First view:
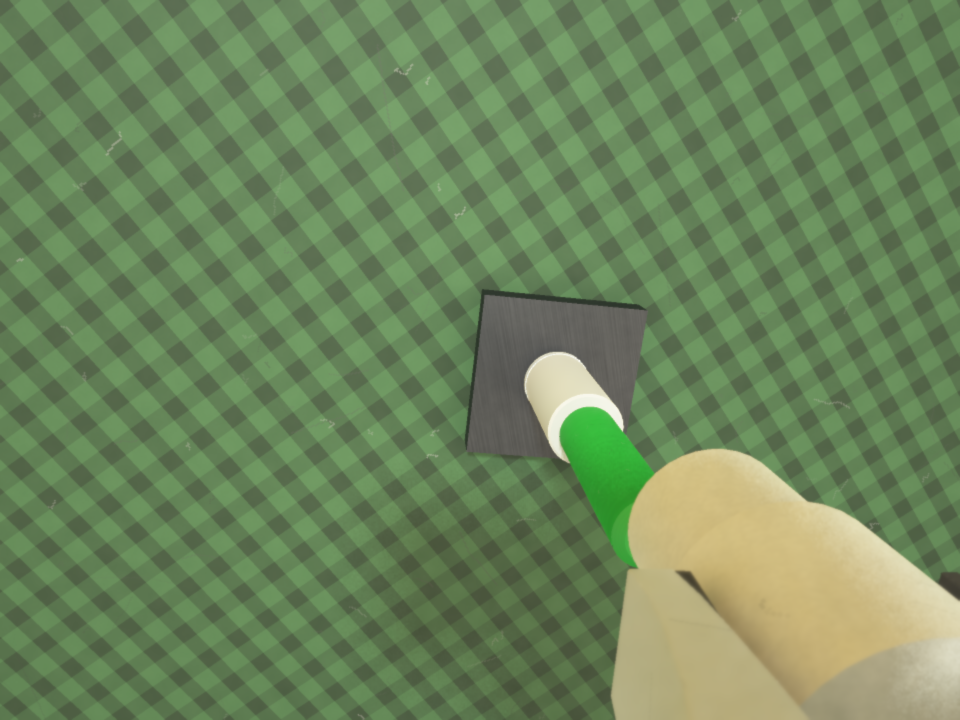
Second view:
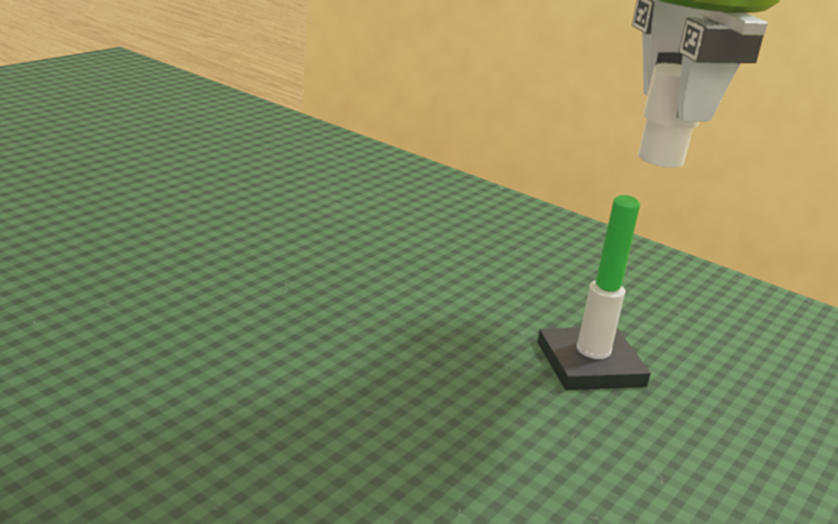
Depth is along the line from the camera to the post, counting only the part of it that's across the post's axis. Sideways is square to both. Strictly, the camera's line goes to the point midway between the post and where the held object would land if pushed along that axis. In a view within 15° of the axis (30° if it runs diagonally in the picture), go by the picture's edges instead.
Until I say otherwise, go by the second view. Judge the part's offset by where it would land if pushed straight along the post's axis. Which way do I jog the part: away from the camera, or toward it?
toward

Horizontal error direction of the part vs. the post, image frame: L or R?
R
